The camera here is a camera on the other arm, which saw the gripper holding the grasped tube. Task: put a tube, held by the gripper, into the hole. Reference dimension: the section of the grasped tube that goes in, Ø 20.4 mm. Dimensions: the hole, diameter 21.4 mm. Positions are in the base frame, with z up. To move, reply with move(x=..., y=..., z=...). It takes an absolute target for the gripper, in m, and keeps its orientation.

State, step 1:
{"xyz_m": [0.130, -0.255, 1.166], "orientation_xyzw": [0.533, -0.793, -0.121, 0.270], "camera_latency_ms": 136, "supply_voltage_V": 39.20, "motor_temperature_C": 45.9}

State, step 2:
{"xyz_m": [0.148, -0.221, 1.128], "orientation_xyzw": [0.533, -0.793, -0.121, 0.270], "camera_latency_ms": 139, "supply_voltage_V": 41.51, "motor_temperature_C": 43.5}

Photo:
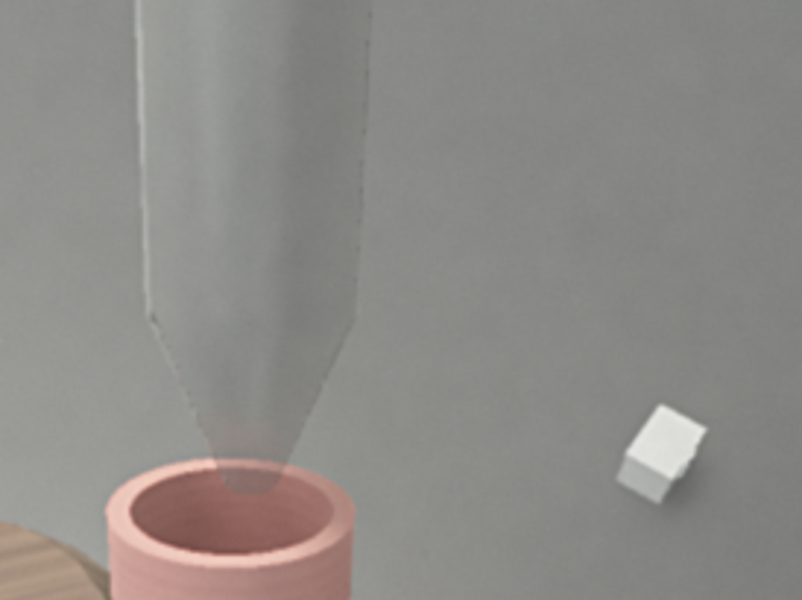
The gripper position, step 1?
[0.130, -0.255, 1.166]
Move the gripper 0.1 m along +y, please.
move(x=0.148, y=-0.121, z=1.128)
